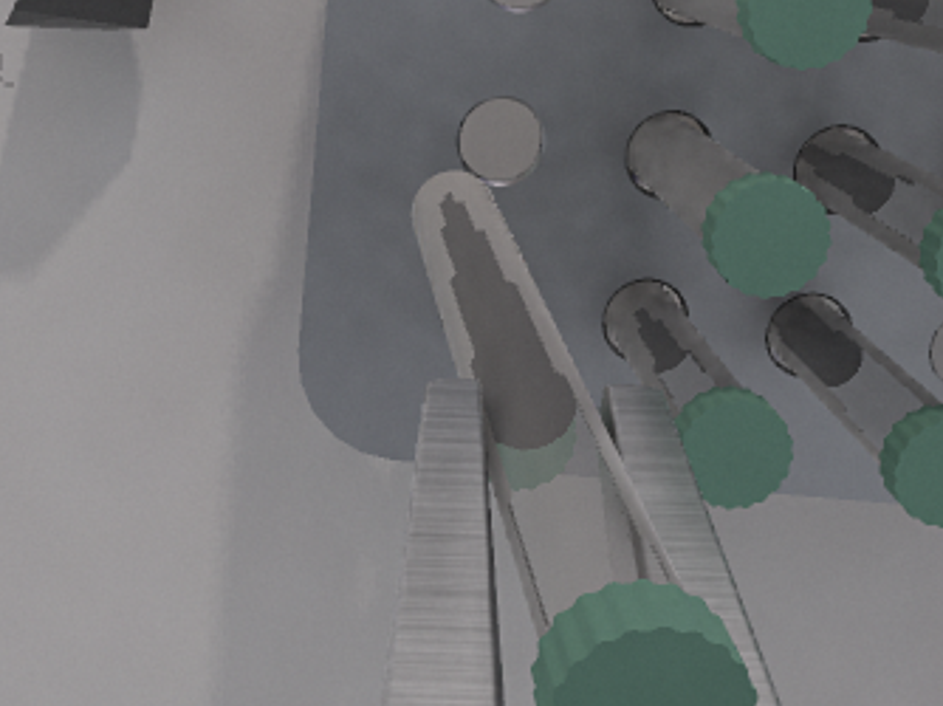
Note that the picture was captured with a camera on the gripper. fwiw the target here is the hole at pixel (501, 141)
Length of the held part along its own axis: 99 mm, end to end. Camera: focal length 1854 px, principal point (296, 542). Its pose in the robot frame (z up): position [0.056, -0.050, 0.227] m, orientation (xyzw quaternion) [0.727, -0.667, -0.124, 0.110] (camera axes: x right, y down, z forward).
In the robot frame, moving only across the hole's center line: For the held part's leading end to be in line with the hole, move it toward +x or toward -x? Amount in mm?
+x, 3.0 mm

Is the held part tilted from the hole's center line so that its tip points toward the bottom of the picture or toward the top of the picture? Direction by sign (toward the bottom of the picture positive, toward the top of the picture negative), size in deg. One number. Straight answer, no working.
-5

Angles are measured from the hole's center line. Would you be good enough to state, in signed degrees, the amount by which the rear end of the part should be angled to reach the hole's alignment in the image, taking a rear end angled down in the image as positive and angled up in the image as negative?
-5°

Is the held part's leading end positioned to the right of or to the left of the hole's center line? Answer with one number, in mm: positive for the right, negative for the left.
-6.9

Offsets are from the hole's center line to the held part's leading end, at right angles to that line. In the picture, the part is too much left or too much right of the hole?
Too much left

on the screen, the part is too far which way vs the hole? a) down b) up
a

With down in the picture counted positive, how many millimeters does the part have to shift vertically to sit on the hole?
-2.5 mm

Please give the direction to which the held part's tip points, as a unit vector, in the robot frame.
[0.08, 0.06, -0.99]

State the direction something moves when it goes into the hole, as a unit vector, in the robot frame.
[0.00, 0.00, -1.00]

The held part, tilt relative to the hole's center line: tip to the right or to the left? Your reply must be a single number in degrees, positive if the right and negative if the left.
-3

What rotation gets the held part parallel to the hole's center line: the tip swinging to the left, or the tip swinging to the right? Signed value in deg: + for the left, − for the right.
-3

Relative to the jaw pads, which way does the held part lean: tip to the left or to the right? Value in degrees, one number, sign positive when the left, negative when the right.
+3

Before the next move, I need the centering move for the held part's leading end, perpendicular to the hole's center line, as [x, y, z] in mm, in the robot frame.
[3.0, -6.7, 0.0]
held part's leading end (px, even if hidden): (452, 210)
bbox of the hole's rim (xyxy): [459, 99, 542, 182]
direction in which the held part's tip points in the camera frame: [-0.02, -0.41, 0.91]

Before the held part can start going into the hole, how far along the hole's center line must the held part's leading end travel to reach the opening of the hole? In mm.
Unclear when looking along the axis: roughly 19 to 41 mm. A look from the side would help.
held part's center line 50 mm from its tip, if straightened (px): (485, 322)
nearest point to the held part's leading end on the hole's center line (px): (526, 184)
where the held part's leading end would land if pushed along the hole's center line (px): (438, 163)
